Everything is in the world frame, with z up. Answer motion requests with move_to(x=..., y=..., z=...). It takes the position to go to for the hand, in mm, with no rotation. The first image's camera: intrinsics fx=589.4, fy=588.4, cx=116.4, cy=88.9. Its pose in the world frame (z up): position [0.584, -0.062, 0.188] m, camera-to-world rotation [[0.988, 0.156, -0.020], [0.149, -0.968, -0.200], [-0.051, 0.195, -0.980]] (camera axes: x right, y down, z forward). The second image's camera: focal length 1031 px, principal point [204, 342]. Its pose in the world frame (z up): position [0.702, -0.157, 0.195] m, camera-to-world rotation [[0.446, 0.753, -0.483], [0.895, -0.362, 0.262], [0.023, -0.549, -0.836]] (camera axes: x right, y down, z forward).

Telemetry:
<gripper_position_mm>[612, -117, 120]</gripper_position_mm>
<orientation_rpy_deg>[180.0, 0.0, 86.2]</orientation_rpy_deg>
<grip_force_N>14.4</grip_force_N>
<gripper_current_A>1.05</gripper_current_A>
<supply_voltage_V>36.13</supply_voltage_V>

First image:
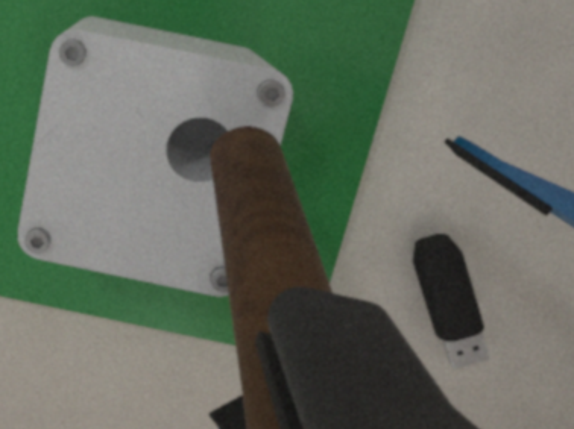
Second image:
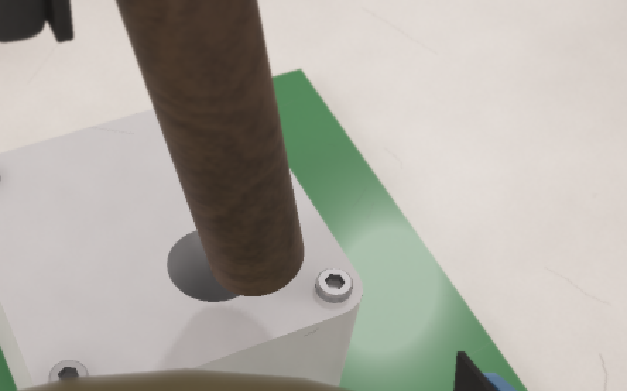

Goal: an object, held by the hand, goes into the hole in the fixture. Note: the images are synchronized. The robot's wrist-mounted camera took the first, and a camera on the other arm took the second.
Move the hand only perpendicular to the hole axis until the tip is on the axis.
move_to(x=603, y=-120, z=120)
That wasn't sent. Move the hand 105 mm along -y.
move_to(x=612, y=-222, z=120)
